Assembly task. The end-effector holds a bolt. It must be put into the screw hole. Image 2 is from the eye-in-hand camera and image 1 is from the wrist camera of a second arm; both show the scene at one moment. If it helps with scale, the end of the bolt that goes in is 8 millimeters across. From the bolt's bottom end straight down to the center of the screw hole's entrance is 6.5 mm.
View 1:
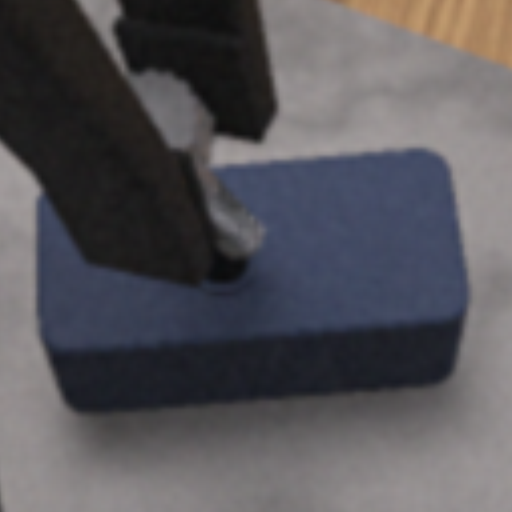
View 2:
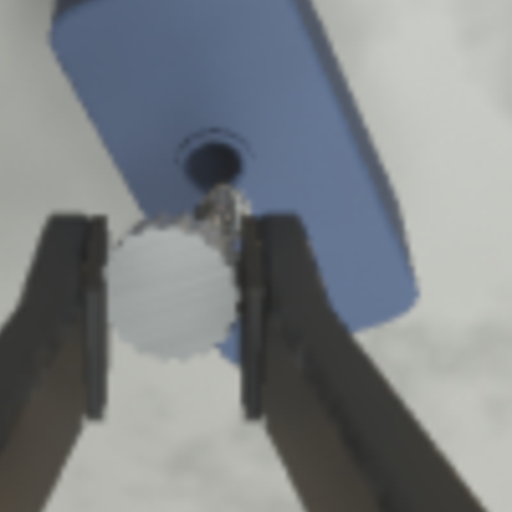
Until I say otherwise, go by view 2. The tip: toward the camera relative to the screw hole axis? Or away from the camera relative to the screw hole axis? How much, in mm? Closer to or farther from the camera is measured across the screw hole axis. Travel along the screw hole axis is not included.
3.7 mm away

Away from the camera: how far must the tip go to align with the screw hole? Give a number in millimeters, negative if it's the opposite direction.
-3.7

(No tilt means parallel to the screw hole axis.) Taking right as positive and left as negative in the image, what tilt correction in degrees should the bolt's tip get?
-12°

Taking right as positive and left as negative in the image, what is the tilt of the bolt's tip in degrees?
12°

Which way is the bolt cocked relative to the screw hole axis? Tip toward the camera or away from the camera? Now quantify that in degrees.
17° away

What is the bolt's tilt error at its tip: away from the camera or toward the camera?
The tip is off by 17° away from the camera.
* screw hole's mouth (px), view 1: [222, 261]
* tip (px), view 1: [243, 239]
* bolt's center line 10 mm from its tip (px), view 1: [220, 215]
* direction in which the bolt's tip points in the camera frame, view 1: [0.40, 0.27, 0.88]
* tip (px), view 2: [226, 209]
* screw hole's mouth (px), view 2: [214, 167]
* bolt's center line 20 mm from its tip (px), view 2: [200, 247]
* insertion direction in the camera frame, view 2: [0.00, -0.60, 0.80]
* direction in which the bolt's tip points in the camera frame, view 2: [0.22, -0.34, 0.91]
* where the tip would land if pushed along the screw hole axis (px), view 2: [224, 186]
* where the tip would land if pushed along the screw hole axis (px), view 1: [244, 258]
